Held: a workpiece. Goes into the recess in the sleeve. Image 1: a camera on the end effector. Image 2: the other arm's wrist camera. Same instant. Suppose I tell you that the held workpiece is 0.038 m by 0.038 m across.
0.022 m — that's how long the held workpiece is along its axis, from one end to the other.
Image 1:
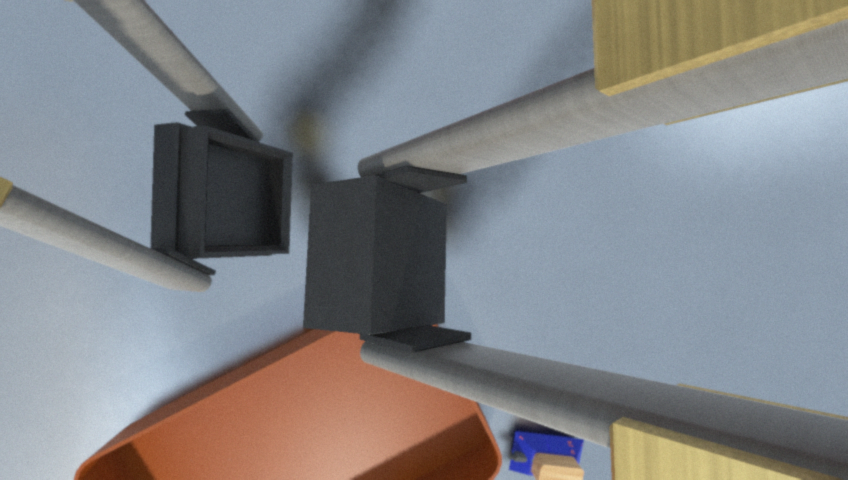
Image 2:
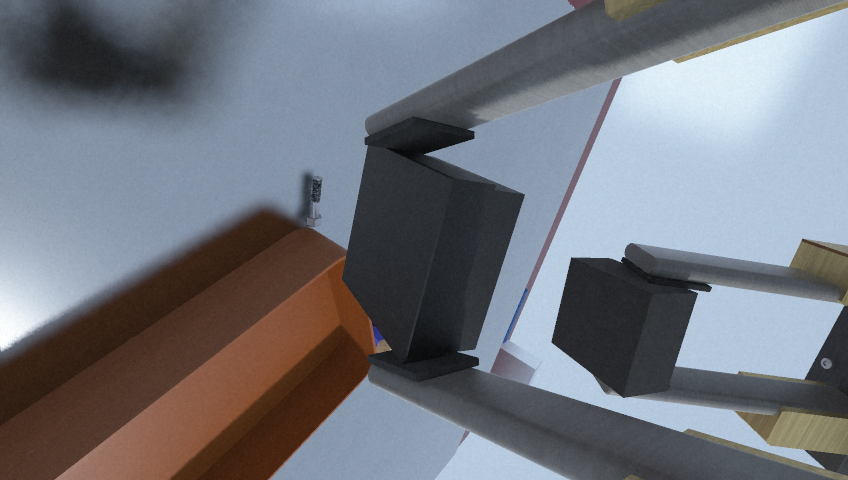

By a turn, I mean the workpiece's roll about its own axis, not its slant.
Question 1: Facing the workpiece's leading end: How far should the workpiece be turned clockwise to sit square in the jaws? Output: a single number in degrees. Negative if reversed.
+5
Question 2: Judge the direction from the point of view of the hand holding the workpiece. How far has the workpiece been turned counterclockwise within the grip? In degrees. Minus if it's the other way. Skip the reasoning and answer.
-5
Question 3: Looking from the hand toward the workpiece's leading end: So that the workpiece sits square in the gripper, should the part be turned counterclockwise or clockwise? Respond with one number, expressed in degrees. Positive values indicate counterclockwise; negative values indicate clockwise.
+5
